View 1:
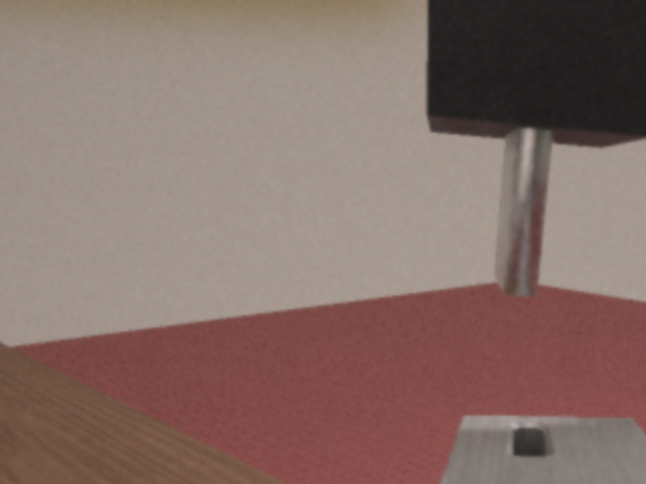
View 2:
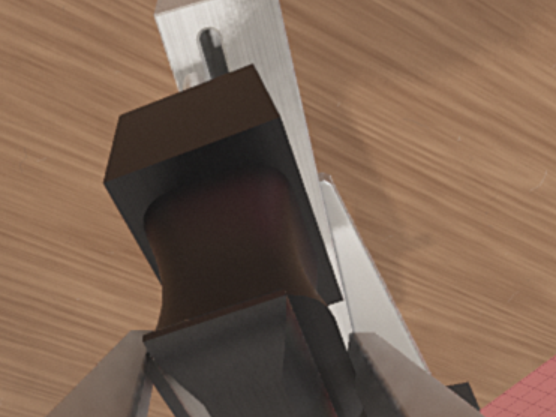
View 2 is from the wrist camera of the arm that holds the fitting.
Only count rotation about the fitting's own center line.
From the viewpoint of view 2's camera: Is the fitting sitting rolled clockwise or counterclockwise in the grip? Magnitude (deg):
Counterclockwise, 20.9 deg
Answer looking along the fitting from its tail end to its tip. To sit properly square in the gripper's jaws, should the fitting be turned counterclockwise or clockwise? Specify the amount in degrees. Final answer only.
Clockwise, 20.9 deg
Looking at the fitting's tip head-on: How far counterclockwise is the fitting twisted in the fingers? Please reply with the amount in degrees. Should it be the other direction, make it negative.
-20.9
